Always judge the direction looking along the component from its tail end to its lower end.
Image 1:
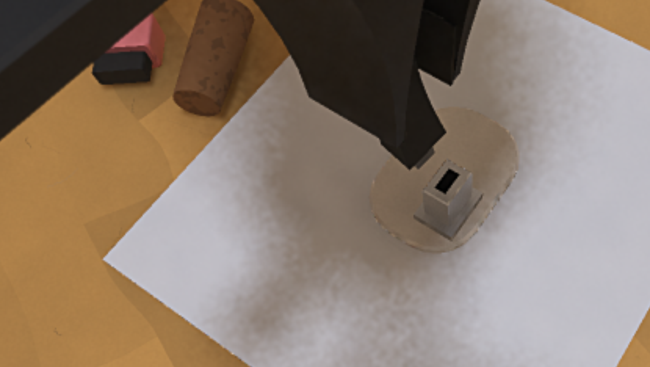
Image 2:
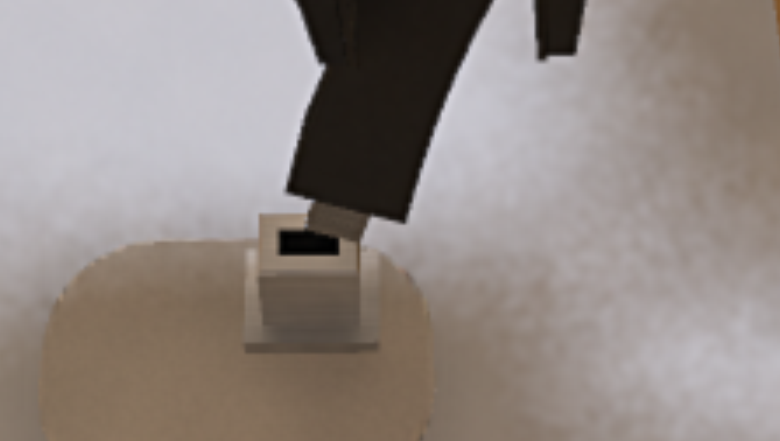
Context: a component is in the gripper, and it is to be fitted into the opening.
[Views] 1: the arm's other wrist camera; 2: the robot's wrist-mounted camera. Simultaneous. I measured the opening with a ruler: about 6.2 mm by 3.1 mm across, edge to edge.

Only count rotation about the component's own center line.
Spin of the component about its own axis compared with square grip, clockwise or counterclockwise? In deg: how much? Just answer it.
Clockwise, 11.3°

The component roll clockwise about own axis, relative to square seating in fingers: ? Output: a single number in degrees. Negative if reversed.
11.3
